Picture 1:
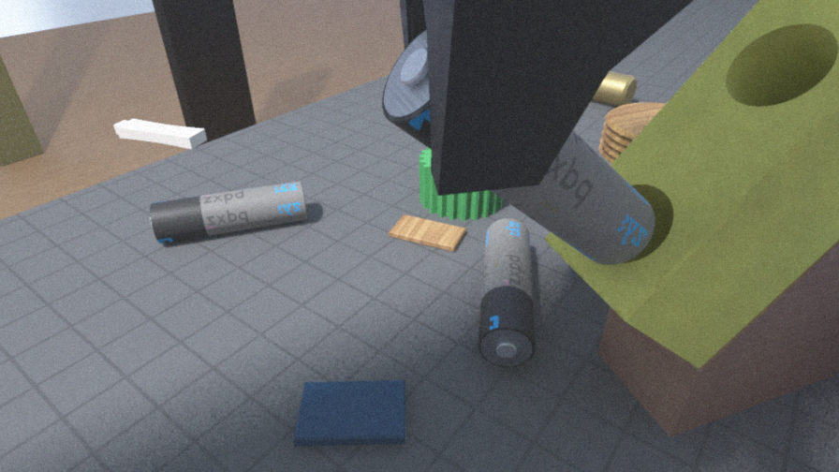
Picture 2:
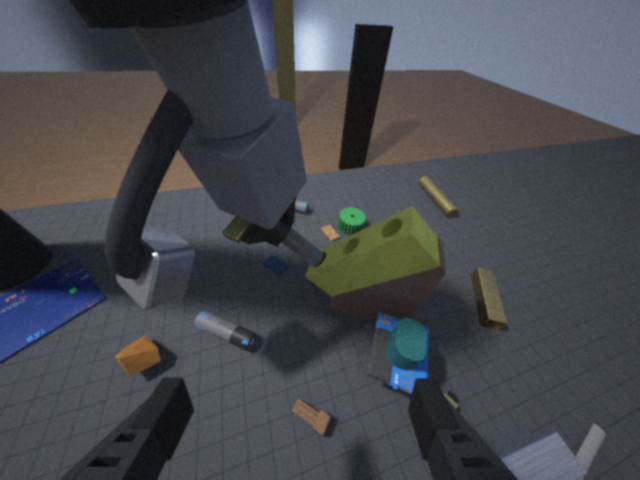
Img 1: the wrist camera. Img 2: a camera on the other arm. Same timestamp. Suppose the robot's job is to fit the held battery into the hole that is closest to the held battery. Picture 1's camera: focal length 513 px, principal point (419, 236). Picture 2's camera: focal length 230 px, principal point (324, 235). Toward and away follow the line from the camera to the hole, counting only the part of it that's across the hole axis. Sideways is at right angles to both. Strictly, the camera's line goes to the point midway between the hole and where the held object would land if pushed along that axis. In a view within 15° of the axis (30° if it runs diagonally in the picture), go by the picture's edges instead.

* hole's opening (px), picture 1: (628, 222)
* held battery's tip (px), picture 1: (615, 228)
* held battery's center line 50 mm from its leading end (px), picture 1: (480, 118)
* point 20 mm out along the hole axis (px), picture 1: (583, 183)
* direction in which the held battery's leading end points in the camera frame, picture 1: [0.70, 0.37, 0.61]
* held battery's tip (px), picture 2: (317, 259)
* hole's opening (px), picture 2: (319, 259)
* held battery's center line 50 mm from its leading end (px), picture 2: (281, 231)
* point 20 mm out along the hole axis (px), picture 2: (306, 248)
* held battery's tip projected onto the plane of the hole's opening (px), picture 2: (318, 259)
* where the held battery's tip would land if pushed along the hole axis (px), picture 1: (617, 230)
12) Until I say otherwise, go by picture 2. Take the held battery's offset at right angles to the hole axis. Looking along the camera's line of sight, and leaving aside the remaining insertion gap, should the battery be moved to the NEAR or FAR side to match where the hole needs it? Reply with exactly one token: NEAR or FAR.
NEAR
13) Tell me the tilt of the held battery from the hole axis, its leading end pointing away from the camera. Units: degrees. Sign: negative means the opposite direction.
1
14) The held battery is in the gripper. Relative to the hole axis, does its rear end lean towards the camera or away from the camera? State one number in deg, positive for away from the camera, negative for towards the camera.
-1
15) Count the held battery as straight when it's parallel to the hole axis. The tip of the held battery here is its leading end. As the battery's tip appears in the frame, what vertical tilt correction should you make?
Tip tilted down
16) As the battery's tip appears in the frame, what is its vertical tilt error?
Tip tilted up
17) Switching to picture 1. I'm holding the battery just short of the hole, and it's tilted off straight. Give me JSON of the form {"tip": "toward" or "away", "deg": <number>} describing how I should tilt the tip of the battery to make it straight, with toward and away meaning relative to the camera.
{"tip": "toward", "deg": 2}
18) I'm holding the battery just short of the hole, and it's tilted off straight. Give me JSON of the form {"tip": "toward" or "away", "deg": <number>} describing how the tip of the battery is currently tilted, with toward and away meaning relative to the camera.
{"tip": "away", "deg": 2}
